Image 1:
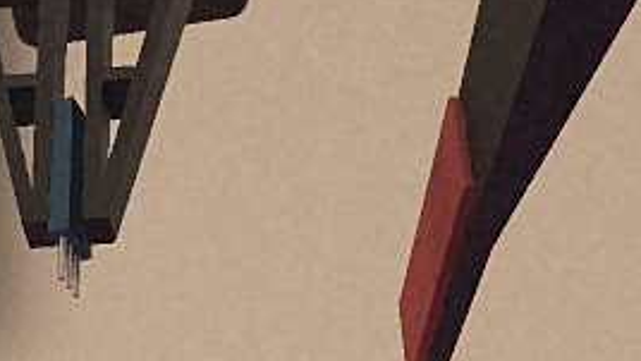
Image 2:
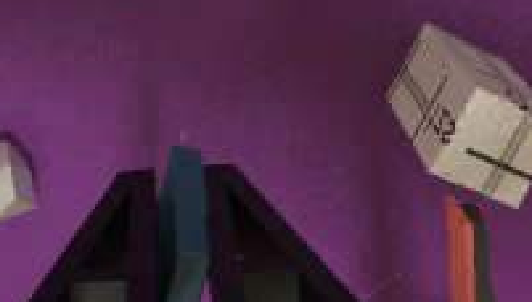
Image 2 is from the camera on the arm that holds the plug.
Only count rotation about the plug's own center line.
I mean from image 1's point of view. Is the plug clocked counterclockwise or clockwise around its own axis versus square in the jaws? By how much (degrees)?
16 deg counterclockwise

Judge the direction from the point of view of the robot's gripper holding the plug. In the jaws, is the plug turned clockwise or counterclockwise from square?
clockwise

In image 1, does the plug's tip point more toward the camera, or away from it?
toward

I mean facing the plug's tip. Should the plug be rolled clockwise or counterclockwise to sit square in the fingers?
clockwise

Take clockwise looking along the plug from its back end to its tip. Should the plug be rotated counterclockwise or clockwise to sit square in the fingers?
counterclockwise
